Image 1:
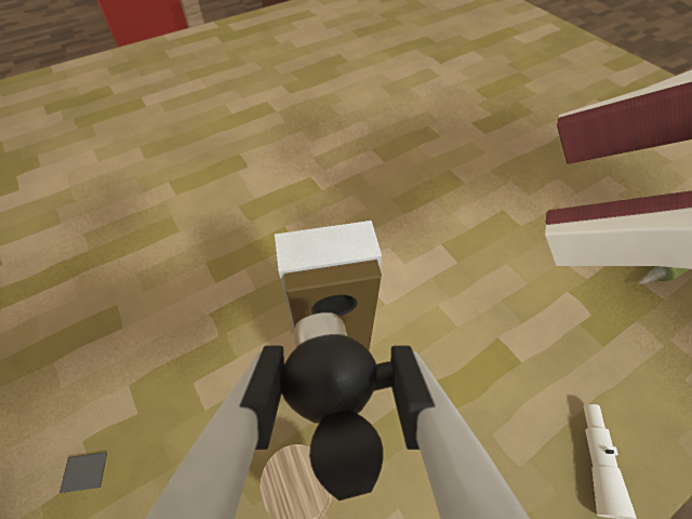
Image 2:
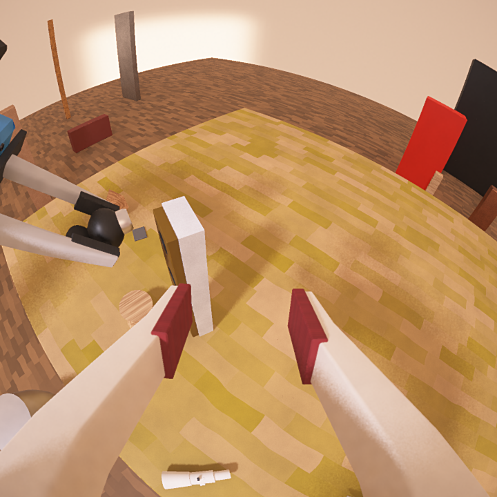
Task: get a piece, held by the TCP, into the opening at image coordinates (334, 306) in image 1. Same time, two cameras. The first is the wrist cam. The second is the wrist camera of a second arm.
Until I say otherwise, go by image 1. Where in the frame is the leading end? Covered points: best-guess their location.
(317, 322)
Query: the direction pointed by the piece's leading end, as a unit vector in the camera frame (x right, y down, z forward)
[-0.22, -0.84, 0.49]
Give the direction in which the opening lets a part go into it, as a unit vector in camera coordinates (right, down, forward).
[-0.18, -0.81, 0.56]
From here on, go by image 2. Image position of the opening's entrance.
(163, 242)
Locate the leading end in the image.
(130, 218)
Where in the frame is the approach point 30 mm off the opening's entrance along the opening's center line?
(123, 256)
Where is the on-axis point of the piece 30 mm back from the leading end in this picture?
(89, 237)
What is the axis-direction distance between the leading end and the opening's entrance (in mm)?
16.9 mm
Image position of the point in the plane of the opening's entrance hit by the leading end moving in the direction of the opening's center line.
(153, 210)
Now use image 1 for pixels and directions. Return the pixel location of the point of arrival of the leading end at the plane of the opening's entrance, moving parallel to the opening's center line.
(310, 277)
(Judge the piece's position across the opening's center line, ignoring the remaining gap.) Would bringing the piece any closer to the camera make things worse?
Yes
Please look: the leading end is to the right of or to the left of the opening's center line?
left
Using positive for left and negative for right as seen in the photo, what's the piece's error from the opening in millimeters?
+6.9 mm
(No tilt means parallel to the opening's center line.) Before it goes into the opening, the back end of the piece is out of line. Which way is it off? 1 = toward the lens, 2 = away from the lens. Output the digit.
2
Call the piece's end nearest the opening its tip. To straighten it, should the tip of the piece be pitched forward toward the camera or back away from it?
The tip should be pitched back away from the camera.
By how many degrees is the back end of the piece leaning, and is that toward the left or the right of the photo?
2.4°, toward the right.
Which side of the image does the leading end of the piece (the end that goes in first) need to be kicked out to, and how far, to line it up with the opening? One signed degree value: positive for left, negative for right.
-2.4°
